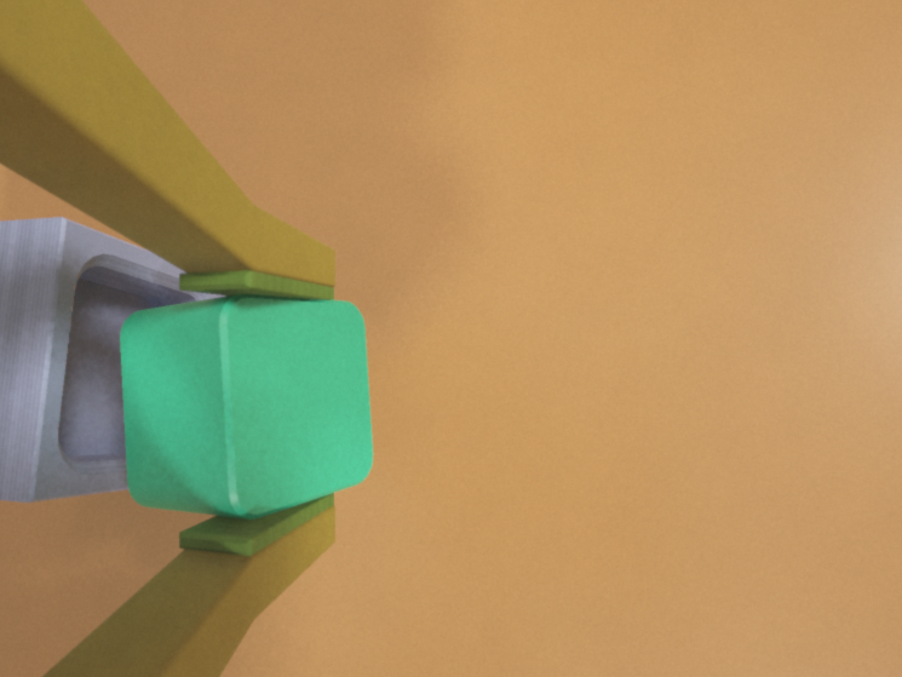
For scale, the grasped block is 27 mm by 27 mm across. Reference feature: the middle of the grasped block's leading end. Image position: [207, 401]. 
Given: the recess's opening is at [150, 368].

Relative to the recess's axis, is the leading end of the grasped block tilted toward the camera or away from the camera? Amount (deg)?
away, 16°

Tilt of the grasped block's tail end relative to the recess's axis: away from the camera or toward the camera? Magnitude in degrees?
toward, 16°

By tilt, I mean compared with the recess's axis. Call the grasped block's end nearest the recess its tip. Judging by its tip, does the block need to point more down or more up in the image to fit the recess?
up

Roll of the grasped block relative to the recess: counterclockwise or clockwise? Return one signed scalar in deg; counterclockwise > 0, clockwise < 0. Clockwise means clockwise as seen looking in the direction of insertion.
8

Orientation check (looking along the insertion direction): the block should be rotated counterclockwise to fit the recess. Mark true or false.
False

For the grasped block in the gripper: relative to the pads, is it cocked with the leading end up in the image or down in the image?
down
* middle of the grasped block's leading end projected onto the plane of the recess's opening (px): [145, 399]

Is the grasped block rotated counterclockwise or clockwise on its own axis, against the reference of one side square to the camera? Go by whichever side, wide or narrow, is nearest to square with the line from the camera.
counterclockwise

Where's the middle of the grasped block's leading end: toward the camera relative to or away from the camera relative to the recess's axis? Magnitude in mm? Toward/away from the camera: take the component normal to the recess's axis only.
toward, 1 mm
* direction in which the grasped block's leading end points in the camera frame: [-0.85, 0.07, 0.52]
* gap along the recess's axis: 11 mm
